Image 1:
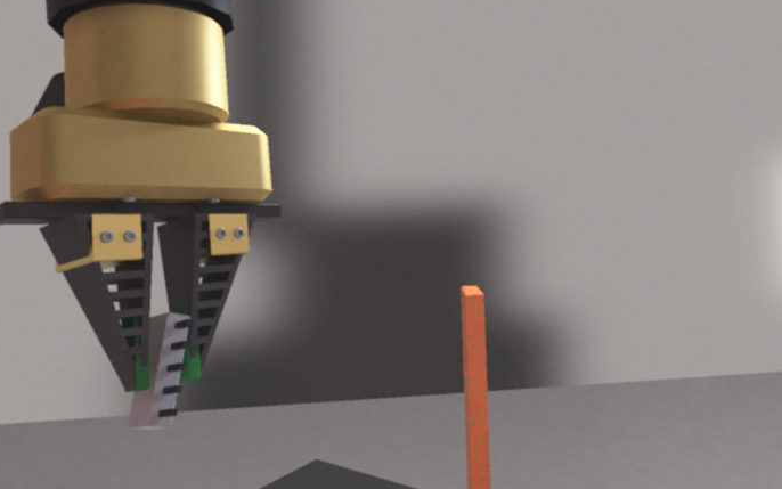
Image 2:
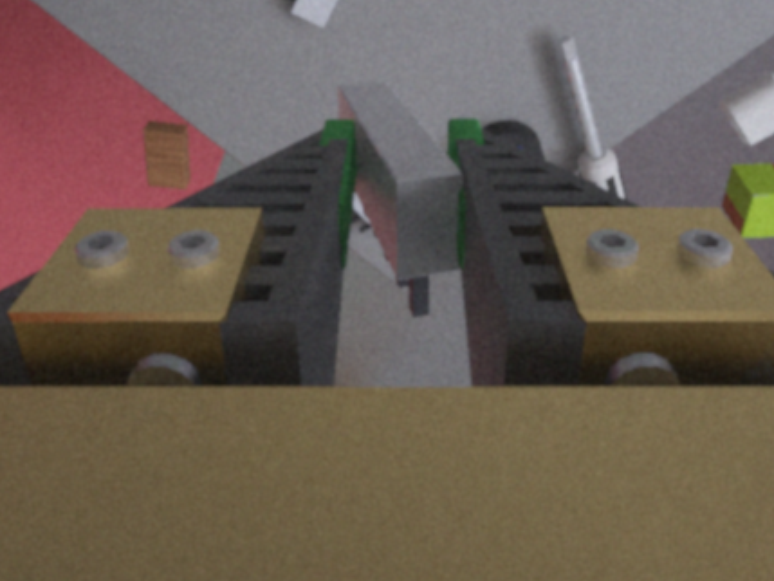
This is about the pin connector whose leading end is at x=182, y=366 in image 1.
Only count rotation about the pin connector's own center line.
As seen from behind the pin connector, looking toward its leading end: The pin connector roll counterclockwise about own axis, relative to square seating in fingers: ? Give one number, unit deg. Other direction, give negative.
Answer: 15
